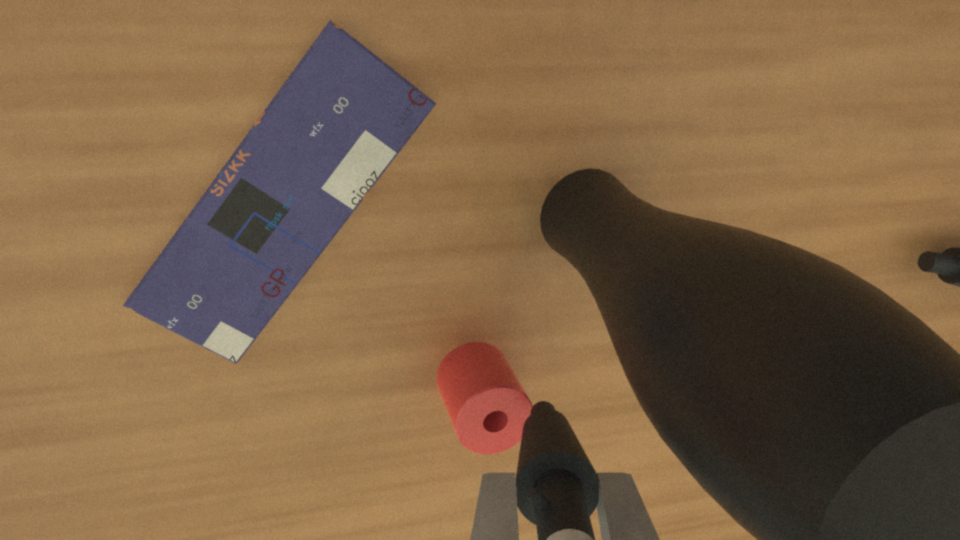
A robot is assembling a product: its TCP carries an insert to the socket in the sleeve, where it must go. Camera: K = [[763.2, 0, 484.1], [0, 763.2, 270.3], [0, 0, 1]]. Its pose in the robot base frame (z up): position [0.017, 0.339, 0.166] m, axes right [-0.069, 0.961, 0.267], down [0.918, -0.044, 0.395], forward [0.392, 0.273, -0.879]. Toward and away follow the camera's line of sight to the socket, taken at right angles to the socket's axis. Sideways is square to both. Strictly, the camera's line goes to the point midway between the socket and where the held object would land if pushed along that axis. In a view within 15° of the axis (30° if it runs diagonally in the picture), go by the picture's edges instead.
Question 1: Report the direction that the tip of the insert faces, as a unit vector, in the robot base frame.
[0.17, 0.28, -0.95]
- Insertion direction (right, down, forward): [-0.27, -0.40, 0.88]
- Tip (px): (543, 412)
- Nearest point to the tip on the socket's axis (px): (500, 431)

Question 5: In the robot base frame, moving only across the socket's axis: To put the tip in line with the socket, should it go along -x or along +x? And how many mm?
+x, 4 mm

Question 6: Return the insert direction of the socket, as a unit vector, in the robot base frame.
[0.00, 0.00, -1.00]
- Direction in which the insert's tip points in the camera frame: [0.00, -0.23, 0.97]

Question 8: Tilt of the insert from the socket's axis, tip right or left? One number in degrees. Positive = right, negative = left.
9

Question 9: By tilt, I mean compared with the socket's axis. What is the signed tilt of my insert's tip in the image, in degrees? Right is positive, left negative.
9°
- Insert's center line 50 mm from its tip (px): (565, 532)
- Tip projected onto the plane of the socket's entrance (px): (537, 403)
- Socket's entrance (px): (495, 421)

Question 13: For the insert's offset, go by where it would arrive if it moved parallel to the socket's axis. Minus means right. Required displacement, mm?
11 mm

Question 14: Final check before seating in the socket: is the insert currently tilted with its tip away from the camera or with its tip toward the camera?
It is tilted with its tip 17° away from the camera.

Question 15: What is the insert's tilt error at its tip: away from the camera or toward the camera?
The tip is off by 17° away from the camera.
